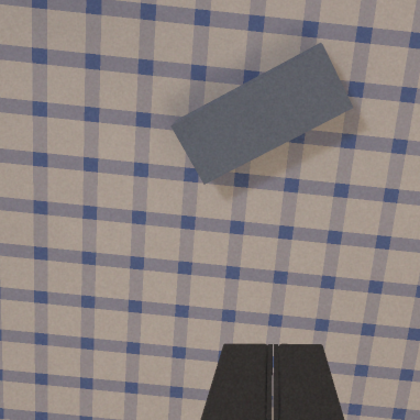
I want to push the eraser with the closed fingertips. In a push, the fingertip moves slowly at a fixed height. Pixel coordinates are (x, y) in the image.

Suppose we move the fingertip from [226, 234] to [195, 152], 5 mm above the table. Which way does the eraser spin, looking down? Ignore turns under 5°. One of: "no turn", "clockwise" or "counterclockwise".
clockwise
